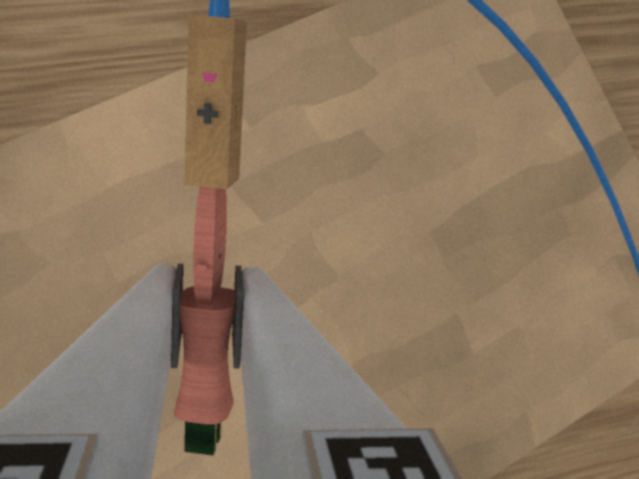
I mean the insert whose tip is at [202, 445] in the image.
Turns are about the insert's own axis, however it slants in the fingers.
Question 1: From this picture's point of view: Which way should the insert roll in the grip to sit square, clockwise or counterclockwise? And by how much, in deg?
Counterclockwise, 14 degrees
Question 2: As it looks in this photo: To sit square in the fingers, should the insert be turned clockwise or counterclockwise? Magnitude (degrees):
Counterclockwise, 14 degrees
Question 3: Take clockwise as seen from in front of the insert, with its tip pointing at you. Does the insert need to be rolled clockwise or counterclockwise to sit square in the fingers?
Clockwise
